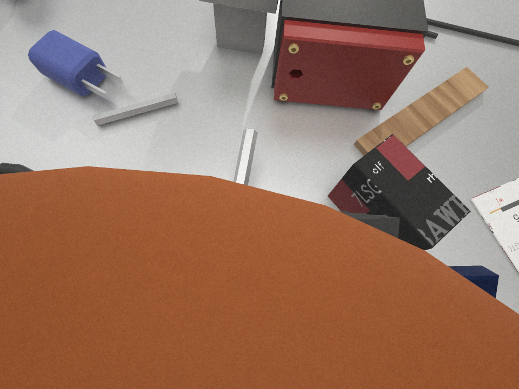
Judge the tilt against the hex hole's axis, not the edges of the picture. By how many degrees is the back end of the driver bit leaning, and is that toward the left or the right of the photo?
6°, toward the left.
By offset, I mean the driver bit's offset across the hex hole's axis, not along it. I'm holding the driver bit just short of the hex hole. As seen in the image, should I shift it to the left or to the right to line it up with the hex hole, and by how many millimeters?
To the right, 20.7 mm
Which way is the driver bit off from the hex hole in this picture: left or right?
left
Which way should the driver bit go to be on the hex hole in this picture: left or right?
right
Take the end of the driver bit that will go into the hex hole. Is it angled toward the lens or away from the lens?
Toward the lens
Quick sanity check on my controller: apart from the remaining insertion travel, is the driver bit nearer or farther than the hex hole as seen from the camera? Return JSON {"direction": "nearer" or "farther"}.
{"direction": "nearer"}
